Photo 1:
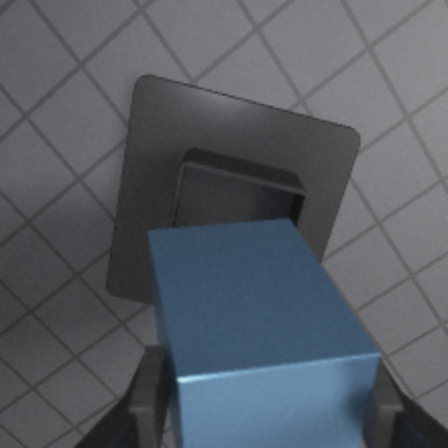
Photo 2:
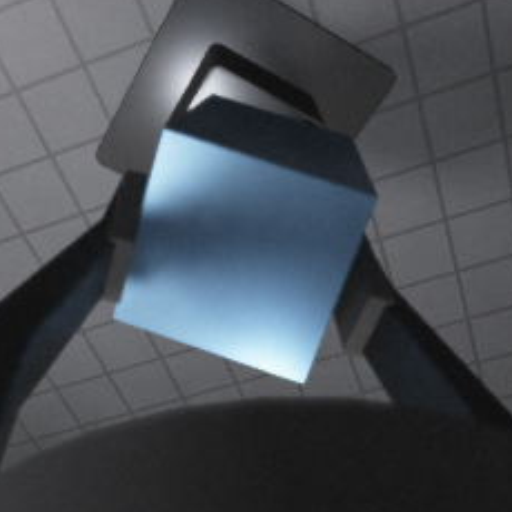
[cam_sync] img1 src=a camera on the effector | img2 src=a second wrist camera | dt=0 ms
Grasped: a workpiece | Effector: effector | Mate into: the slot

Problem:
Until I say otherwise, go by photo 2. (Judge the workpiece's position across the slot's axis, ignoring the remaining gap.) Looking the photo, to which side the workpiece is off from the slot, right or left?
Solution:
Right
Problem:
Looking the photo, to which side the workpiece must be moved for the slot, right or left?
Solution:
Left
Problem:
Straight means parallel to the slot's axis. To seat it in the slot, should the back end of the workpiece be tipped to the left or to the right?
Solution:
right
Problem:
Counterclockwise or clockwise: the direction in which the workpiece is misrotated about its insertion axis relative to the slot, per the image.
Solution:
counterclockwise
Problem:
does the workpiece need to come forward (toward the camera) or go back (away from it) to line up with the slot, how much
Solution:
back, 3 mm
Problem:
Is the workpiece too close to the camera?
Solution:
Yes.
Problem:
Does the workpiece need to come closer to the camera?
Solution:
No.
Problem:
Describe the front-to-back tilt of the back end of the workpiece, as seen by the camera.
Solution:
Leaning toward the camera
